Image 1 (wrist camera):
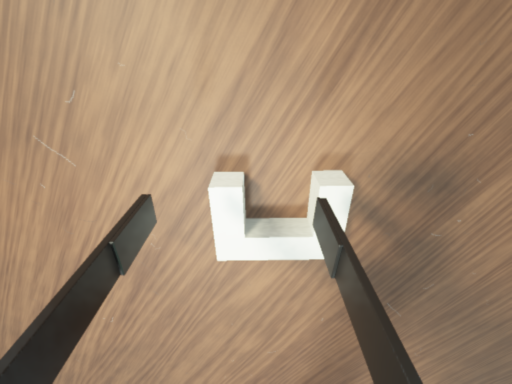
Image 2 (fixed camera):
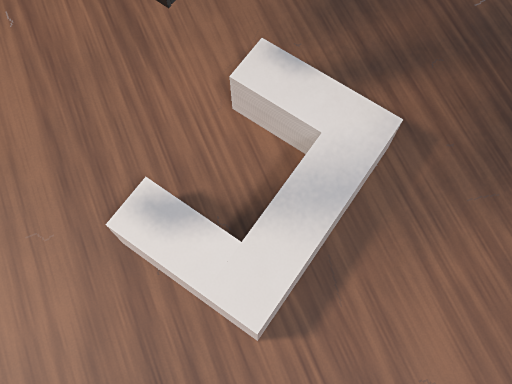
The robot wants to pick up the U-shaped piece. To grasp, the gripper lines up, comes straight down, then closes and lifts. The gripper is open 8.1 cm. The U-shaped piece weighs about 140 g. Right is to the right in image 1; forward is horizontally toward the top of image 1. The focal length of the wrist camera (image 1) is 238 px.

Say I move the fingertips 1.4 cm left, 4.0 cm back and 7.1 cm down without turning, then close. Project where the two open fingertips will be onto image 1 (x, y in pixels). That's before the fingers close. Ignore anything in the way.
(178, 202) and (273, 204)

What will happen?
It's held firmly, and lifts cleanly.

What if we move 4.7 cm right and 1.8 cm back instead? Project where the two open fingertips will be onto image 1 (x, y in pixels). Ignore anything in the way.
(247, 235) and (396, 238)

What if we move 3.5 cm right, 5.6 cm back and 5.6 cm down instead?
(236, 228) and (333, 230)

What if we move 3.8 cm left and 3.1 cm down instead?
(111, 180) and (242, 183)

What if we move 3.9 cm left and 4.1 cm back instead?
(103, 267) and (241, 269)

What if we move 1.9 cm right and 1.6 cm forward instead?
(187, 180) and (357, 183)

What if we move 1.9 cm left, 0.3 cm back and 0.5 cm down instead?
(123, 208) and (275, 210)

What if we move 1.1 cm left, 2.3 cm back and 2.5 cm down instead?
(159, 217) and (284, 219)

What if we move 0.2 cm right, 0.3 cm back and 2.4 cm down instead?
(174, 191) and (308, 193)
